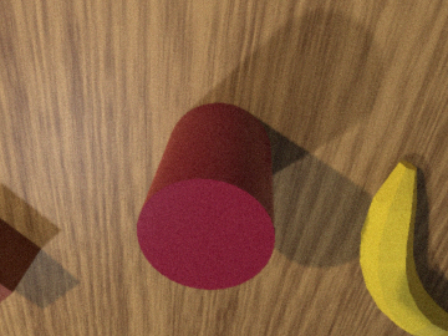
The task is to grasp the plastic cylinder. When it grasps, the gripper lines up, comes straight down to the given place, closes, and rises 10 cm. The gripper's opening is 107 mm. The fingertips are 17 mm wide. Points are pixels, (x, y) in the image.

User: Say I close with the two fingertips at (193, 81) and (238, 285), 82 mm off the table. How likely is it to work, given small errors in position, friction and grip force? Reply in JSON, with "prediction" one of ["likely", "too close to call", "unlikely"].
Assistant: {"prediction": "likely"}
